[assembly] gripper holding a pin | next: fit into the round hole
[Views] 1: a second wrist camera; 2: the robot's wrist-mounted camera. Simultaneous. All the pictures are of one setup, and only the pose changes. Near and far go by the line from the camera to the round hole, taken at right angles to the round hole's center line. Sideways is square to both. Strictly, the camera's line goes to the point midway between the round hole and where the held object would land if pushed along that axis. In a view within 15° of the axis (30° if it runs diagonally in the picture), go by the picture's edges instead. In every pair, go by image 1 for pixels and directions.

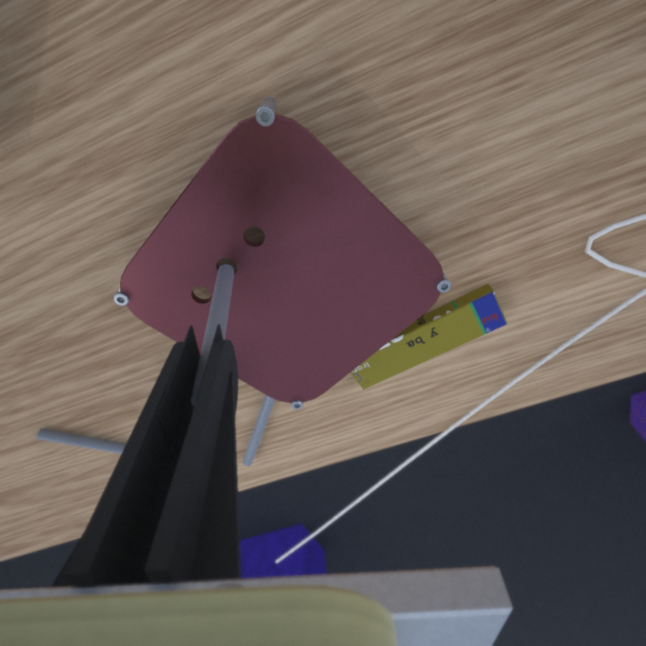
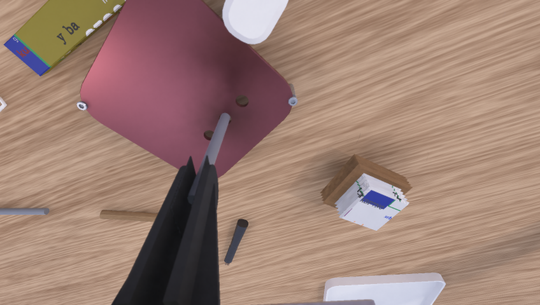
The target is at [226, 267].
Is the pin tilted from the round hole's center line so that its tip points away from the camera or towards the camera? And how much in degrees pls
Away, 3 deg

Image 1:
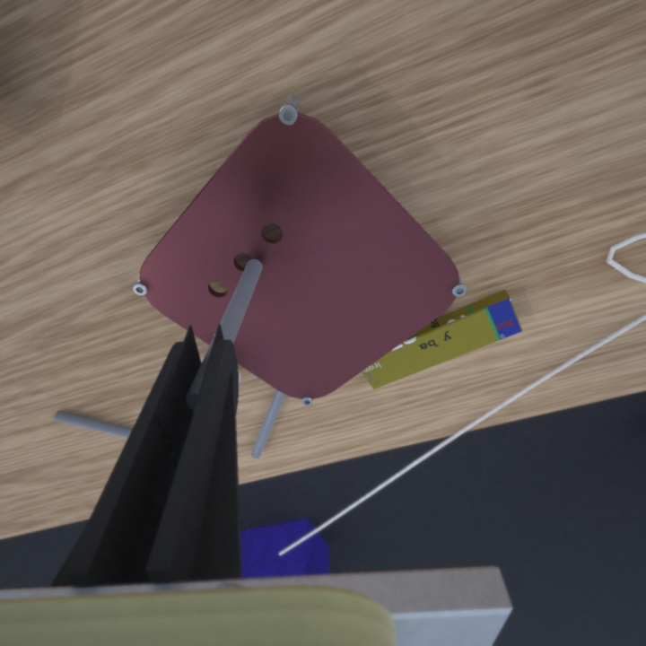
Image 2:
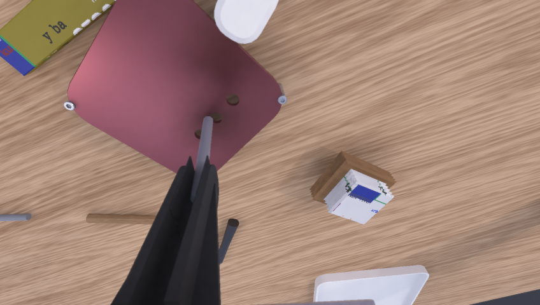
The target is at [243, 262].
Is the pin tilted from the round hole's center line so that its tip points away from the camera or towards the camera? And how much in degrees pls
Towards, 2 deg

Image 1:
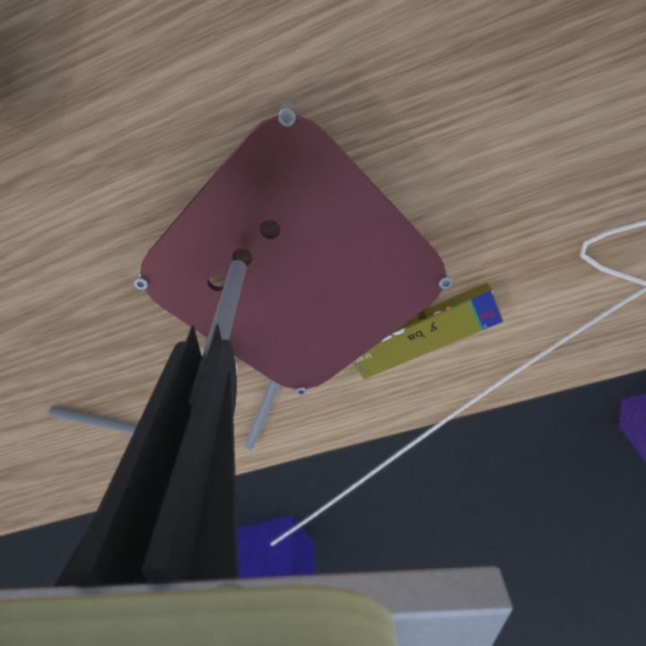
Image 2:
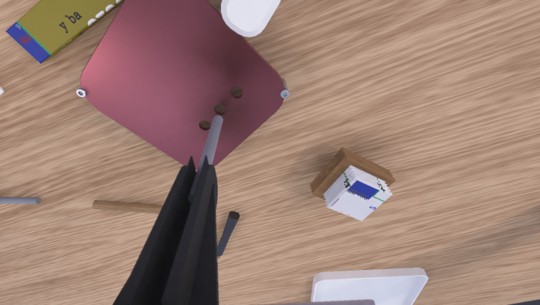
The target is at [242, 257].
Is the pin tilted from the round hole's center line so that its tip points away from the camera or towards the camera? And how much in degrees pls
0 deg

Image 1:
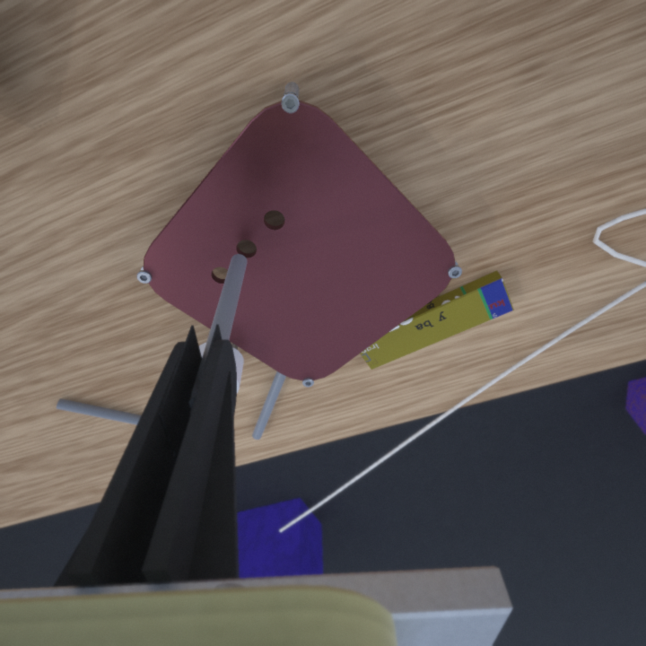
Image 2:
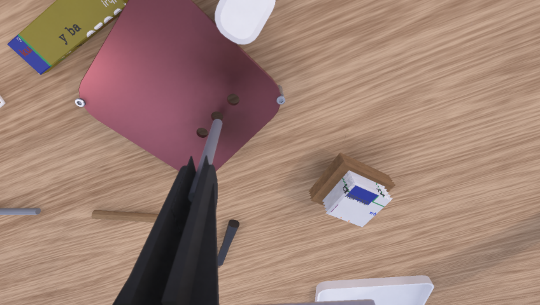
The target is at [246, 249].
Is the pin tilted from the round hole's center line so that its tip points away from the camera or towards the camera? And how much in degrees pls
Towards, 1 deg

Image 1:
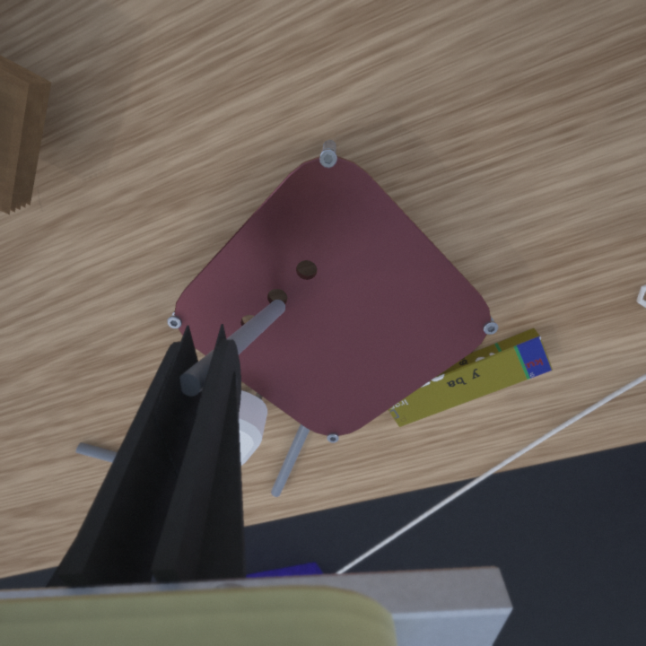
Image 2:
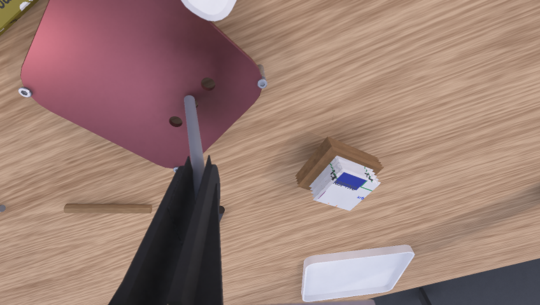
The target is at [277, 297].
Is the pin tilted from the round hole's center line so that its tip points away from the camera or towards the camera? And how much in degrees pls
Away, 10 deg

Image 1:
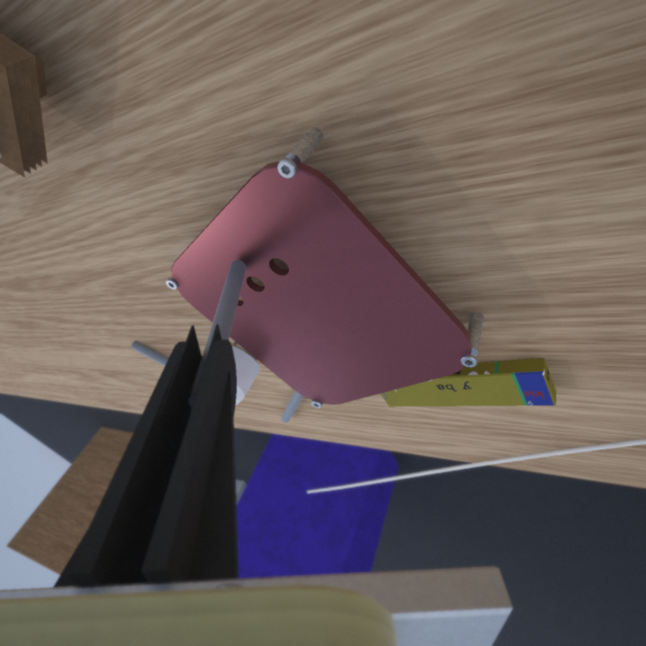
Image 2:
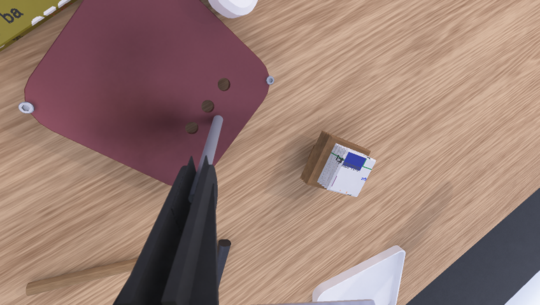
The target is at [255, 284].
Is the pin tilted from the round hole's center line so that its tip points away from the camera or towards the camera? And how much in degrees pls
Away, 23 deg
